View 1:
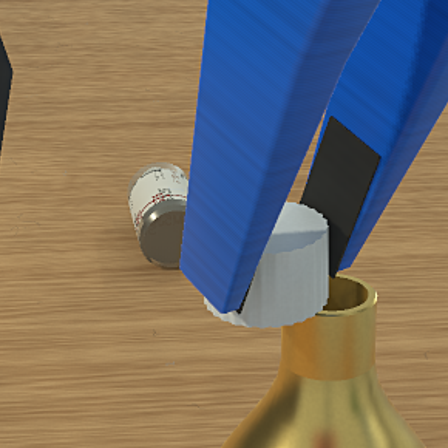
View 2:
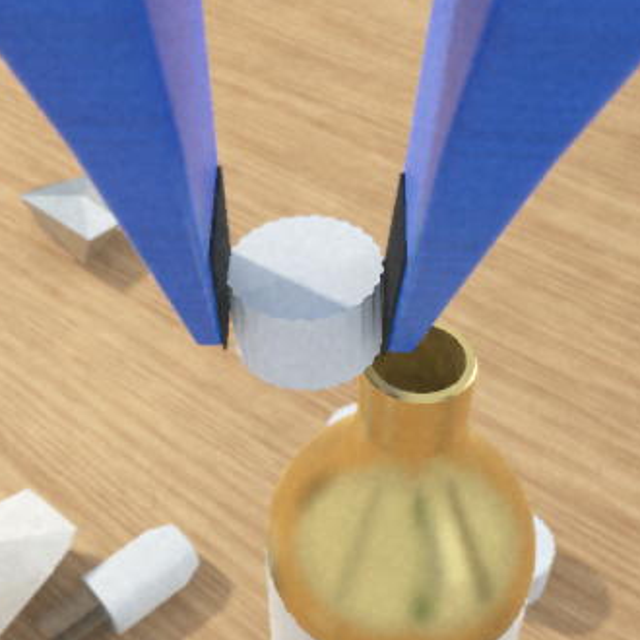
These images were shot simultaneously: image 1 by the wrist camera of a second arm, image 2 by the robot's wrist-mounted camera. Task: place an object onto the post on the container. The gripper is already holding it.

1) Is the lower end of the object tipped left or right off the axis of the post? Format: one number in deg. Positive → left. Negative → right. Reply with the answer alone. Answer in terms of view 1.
-1

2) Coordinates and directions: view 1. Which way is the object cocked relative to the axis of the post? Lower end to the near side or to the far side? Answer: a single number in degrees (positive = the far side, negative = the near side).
2

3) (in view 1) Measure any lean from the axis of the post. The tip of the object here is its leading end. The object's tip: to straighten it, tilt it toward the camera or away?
Toward, by 2°.

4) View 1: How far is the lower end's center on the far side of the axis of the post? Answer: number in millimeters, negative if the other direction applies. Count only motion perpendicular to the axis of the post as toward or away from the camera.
-12.6

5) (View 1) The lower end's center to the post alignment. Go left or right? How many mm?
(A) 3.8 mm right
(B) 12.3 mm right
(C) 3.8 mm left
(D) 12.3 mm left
B

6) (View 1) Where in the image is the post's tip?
[329, 292]

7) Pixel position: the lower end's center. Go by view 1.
[266, 296]

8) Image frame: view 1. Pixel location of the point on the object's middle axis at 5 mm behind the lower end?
[265, 272]

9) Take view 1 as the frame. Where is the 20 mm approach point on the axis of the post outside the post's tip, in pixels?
[331, 199]

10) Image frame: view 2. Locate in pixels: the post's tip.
[418, 357]

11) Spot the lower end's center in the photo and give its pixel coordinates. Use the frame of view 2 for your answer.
[309, 334]

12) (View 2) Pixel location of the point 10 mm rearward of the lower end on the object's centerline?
[305, 288]

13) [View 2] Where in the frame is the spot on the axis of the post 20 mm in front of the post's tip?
[428, 263]

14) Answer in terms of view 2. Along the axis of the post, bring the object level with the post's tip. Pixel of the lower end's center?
[309, 357]

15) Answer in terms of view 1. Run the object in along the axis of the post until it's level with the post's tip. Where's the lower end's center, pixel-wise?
[265, 321]
